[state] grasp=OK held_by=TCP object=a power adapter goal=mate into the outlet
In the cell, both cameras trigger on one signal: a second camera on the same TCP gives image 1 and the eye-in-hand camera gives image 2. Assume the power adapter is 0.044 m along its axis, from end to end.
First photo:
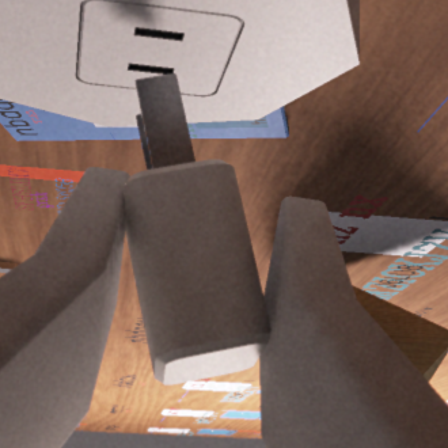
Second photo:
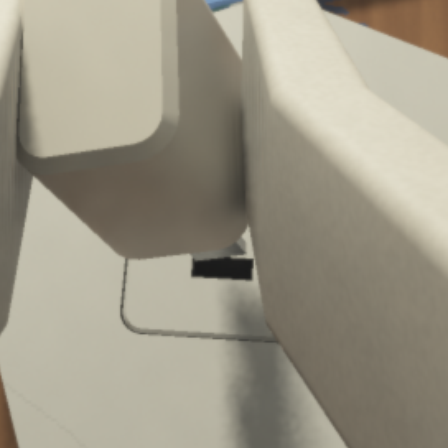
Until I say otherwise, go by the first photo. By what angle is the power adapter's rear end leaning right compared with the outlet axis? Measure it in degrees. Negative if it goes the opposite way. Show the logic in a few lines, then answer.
Tip at [154, 95]
30 mm back along its center line: [193, 276]
If it were straight, that would be at [144, 281]
The difference has a component of 48.8 px right
At about 6.69 px/mm, that's 48.8 / 6.69 = 7.3 mm
Its rear end leans asin(7.3 / 30) = 14° that way, so its tip points left
Final answer: 14

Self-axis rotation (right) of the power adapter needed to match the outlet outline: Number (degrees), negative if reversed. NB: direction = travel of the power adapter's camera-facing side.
5

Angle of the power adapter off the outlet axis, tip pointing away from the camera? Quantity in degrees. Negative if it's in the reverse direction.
2

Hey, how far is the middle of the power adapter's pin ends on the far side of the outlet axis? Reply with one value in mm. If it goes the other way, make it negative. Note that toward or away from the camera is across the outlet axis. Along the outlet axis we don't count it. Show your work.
The first photo: tip at [154, 95], outlet at [154, 52]
The second photo: tip at [219, 201], outlet at [225, 219]
Let g be the gap along the axis, d the offset away from the first photo's camera, and s the offset to the right in the first photo
s ≈ 0.4 mm
In the first photo it looks 6.6 mm out along the axis: 0.9 g + 0.44 d = 6.6
In the second photo it looks 2.1 mm out along the axis: 0.38 g + 0.92 d + 0.06 s = 2.1
Solving: g = 7.8 mm, d = -1.0 mm
Final answer: -1.0

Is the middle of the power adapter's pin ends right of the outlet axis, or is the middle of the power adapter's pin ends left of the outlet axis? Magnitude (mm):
Right, 0.4 mm
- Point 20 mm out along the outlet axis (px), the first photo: [147, 170]
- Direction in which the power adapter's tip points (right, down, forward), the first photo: [-0.22, -0.95, 0.24]
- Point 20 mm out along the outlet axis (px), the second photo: [218, 151]
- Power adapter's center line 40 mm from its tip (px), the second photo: [104, 59]
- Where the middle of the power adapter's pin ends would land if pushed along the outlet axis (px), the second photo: [222, 225]
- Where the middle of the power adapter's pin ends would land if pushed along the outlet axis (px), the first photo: [157, 50]

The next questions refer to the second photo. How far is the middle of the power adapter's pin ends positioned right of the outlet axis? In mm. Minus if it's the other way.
-0.5
